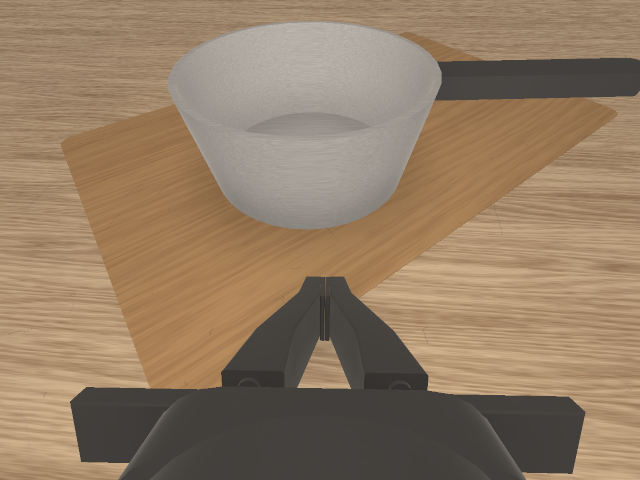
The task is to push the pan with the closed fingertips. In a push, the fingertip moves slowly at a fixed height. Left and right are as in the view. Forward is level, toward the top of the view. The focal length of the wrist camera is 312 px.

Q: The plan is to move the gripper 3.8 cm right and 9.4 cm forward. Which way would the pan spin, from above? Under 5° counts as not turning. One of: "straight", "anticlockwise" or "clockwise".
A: anticlockwise

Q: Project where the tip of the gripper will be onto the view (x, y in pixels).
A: (378, 175)

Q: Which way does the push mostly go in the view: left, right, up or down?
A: up

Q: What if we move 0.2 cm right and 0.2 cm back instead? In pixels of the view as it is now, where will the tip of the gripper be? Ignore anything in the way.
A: (329, 300)

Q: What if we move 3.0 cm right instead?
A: (384, 296)

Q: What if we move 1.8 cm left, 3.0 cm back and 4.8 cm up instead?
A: (271, 306)
